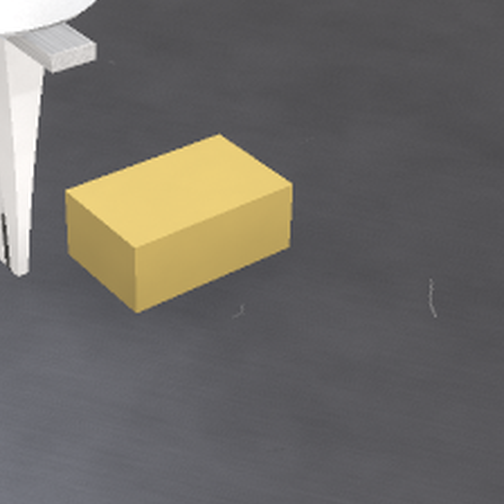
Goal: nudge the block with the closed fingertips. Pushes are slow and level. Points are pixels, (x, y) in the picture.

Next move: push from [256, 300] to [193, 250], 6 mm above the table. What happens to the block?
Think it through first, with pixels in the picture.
In the picture, it goes mostly left.
The center of mass is at [179, 219]. Projected to the push's height, it's at [179, 237].
The push's line passes through the center of mass.
Pushing left, through the center of mass, slides it with almost no turn.
Answer: It slides along with almost no turn.
